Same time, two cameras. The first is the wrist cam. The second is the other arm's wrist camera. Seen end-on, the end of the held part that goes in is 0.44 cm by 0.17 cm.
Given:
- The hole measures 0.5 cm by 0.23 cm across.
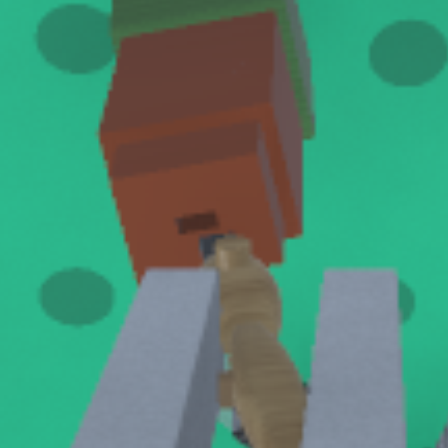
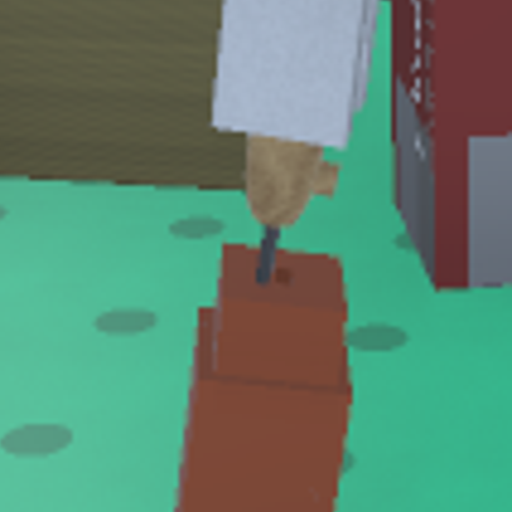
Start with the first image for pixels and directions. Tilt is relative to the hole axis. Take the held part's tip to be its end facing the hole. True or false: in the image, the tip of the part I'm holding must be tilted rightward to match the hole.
True
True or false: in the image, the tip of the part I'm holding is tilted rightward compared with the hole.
False
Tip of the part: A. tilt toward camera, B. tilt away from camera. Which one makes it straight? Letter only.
A
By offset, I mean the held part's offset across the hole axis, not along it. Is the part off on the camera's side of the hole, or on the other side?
the other side
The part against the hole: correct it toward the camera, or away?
toward the camera
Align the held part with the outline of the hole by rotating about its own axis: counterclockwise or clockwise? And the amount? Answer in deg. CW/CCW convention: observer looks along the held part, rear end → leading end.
Unclear from this view: somewhere between 17° clockwise and 14° counterclockwise. I'd look again from closer, or from another side.
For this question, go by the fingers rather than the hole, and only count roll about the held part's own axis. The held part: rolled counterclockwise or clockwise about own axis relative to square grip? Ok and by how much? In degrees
Unclear from this view: probably between 25° clockwise and 6° counterclockwise. I'd look again from closer, or from another side.
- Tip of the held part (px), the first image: (216,240)
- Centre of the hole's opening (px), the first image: (197,222)
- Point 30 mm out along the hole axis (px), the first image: (182,349)
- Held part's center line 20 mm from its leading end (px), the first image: (241,312)
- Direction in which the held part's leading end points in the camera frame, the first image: [-0.26, -0.34, 0.91]
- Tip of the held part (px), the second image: (264,275)
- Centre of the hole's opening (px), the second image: (283,276)
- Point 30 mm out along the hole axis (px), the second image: (315,48)
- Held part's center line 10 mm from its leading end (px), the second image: (275,208)
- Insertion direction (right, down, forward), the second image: [-0.17, 0.89, 0.42]
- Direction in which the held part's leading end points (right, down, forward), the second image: [-0.20, 0.79, 0.58]
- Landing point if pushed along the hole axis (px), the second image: (263,279)
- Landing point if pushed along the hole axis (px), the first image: (217,238)
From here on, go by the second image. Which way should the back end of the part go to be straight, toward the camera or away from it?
Away from the camera, by 11°.
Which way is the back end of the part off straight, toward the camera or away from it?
Toward the camera, by 11°.
